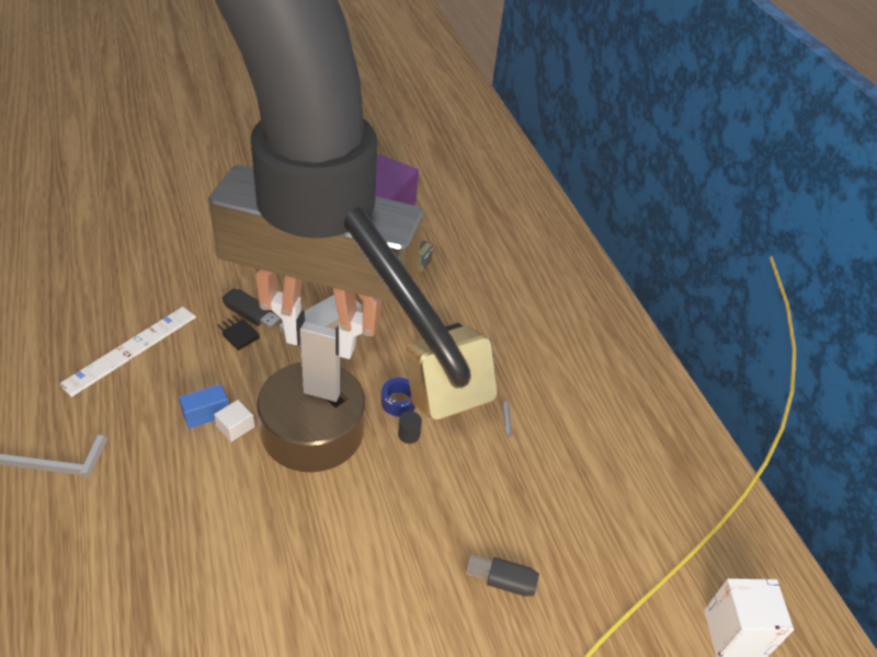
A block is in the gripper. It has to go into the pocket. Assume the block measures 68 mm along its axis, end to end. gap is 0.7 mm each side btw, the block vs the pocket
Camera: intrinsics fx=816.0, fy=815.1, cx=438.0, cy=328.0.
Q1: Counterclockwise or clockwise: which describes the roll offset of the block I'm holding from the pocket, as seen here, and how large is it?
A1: Counterclockwise, 30°.
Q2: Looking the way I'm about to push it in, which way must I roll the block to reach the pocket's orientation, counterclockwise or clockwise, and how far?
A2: Clockwise, 30°.
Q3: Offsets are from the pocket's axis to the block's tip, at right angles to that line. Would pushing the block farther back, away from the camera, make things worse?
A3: No
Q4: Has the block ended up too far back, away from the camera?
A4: No
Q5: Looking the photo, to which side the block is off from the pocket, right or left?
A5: Left
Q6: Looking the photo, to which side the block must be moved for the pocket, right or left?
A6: Right
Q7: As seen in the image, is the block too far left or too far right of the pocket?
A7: Too far left
